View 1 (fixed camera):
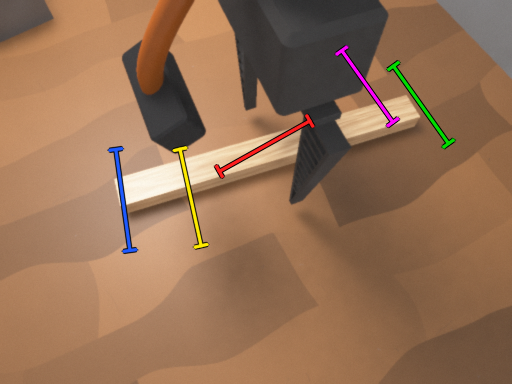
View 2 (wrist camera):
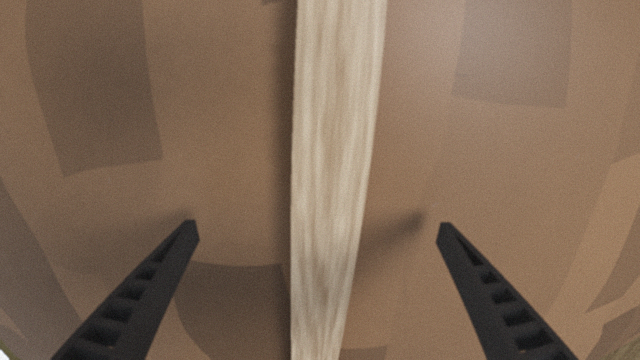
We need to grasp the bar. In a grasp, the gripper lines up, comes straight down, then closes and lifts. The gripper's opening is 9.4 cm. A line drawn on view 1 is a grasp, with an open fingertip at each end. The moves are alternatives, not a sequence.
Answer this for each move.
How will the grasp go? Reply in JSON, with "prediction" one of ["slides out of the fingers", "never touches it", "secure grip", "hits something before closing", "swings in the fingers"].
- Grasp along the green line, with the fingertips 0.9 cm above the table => {"prediction": "never touches it"}
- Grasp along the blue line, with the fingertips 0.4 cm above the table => {"prediction": "secure grip"}
